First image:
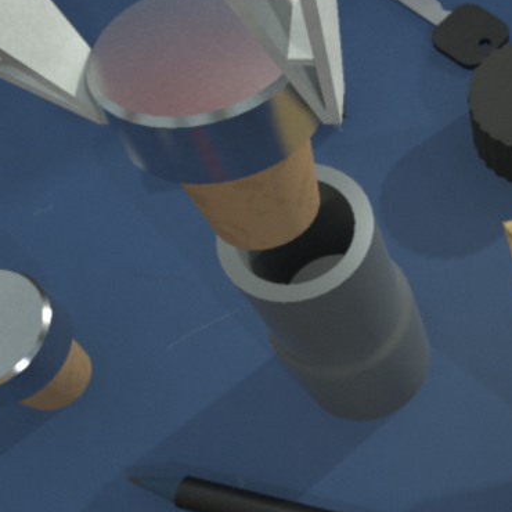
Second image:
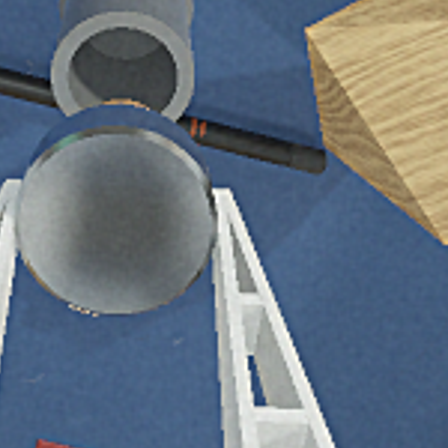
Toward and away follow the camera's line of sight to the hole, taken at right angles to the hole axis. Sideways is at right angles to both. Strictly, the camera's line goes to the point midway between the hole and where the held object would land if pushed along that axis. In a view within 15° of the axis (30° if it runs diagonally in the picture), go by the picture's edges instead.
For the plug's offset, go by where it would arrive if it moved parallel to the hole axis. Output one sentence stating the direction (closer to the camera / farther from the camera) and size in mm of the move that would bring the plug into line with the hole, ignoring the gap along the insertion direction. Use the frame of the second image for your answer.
Move it 5.3 mm closer to the camera.
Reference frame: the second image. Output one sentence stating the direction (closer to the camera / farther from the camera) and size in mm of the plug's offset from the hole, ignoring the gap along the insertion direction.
The plug is 5.3 mm farther from the camera.
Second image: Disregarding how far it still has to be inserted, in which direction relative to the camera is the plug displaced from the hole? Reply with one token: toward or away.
away
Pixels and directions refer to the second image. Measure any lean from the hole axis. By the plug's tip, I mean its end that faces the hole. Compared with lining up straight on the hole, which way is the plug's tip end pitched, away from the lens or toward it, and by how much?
Away from the lens, 10.8°
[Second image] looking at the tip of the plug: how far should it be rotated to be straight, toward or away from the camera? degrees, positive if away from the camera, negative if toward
-10.8°
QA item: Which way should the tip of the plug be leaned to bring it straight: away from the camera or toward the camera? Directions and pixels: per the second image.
The tip should be leaned 10.8° toward the camera.
